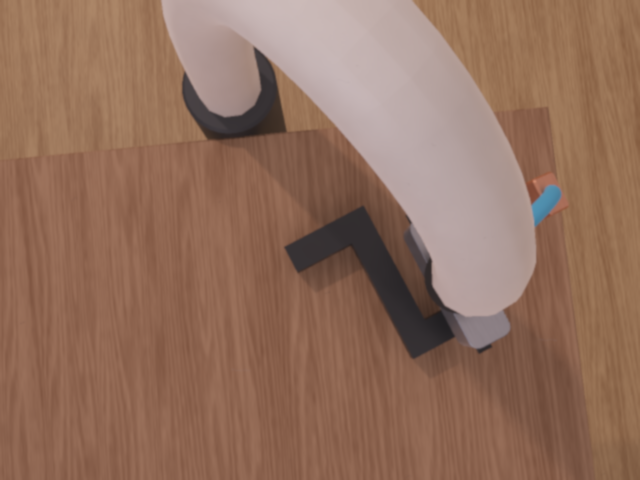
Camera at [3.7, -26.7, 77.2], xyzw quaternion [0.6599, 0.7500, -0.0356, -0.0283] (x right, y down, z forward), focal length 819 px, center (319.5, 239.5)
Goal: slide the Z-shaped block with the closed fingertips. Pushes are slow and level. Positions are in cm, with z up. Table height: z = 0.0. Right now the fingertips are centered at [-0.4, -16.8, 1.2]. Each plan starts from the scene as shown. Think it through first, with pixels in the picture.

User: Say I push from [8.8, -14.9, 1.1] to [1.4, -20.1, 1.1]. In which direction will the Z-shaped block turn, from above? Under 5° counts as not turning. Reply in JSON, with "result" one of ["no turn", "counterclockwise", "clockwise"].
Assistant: Center of mass: [387, 282]
Path: [444, 387] to [397, 298]
Looking along the push, its line passes 0.1 cm right of the center of mass.
That leaves almost no lever to turn it.
Answer: {"result": "no turn"}

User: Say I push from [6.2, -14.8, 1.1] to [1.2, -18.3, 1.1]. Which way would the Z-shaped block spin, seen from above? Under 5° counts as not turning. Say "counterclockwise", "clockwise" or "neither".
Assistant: Center of mass: [387, 282]
Path: [448, 358] to [417, 299]
Looking along the push, its line passes 1.7 cm right of the center of mass.
Pushing on the right turns it counterclockwise.
Answer: counterclockwise

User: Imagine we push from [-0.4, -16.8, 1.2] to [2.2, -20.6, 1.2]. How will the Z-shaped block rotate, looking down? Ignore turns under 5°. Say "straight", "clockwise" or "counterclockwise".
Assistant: Center of mass: [387, 282]
Path: [434, 284] to [390, 307]
Looking along the push, its line passes 2.2 cm left of the center of mass.
Pushing on the left turns it clockwise.
Answer: clockwise

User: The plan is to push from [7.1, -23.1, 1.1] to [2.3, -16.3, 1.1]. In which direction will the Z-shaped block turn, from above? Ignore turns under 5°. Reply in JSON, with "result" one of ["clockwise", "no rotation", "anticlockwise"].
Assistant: Center of mass: [387, 282]
Path: [358, 356] to [437, 314]
Looking along the push, its line passes 4.8 cm right of the center of mass.
Pushing on the right turns it counterclockwise.
Answer: {"result": "anticlockwise"}

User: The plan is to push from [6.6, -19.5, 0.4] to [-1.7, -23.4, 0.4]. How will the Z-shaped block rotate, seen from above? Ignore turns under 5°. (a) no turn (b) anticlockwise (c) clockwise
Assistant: Center of mass: [387, 282]
Path: [397, 355] to [365, 262]
Looking along the push, its line passes 1.2 cm left of the center of mass.
The fingertip meets that side 80° from head-on, so it slides along it, and the force ends up near the center of mass.
Answer: a
